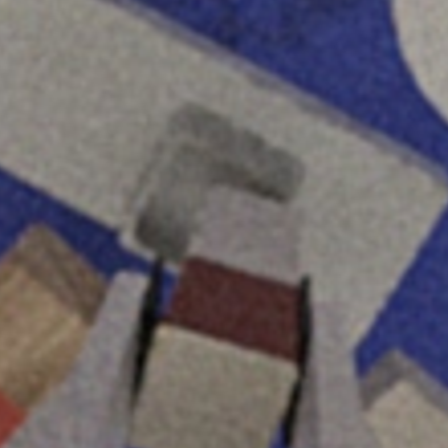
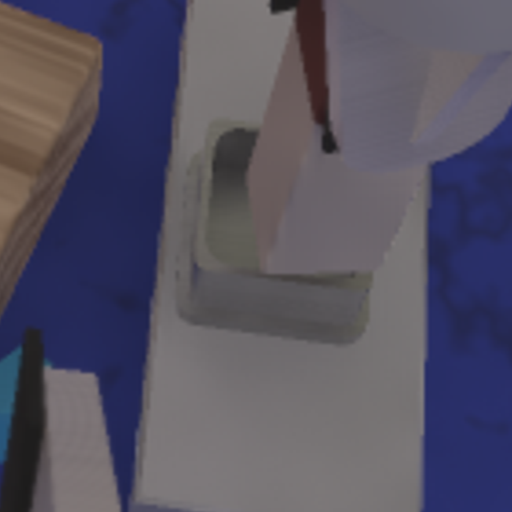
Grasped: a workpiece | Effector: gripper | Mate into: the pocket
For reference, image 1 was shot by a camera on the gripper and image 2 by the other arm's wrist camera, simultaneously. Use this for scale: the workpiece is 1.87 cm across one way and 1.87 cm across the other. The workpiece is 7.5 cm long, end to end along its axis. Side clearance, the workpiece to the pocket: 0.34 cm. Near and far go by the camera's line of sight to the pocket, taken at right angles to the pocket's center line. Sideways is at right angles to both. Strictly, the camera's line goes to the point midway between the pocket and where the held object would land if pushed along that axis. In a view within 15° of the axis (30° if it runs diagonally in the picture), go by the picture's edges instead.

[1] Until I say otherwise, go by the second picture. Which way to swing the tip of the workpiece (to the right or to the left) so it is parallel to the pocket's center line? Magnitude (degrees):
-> 1° right

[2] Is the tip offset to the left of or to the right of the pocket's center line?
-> Right

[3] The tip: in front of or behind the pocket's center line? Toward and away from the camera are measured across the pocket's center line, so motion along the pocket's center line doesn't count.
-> In front

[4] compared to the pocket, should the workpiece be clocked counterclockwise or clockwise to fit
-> clockwise

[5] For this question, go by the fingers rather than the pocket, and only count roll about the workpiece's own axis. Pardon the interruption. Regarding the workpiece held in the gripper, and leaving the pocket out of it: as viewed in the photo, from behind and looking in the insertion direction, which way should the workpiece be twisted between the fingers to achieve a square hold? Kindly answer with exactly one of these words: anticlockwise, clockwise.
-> anticlockwise

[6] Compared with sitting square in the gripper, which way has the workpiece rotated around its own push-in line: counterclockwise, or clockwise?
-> It has rotated clockwise, by 10 degrees.

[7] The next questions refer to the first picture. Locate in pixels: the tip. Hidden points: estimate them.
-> (245,239)

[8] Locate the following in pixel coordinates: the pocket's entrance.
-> (207,217)

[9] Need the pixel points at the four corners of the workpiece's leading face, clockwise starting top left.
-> (215,185), (300,211), (274,291), (190,265)

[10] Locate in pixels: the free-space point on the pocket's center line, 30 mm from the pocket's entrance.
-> (195,271)

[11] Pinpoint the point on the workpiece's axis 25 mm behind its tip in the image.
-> (236,281)

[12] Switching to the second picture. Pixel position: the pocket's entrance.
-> (287,202)

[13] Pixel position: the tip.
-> (311,221)

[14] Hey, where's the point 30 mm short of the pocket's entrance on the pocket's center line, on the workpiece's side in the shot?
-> (315,112)

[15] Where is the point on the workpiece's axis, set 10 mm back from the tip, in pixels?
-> (323,190)

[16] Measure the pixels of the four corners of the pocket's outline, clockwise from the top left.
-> (216,125), (369,144), (363,283), (203,261)

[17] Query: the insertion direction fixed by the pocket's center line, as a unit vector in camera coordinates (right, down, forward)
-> [0.05, 0.51, 0.86]

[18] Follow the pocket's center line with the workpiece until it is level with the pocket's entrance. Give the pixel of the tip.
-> (303,246)

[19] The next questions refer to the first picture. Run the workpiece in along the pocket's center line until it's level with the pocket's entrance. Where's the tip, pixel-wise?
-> (246,223)
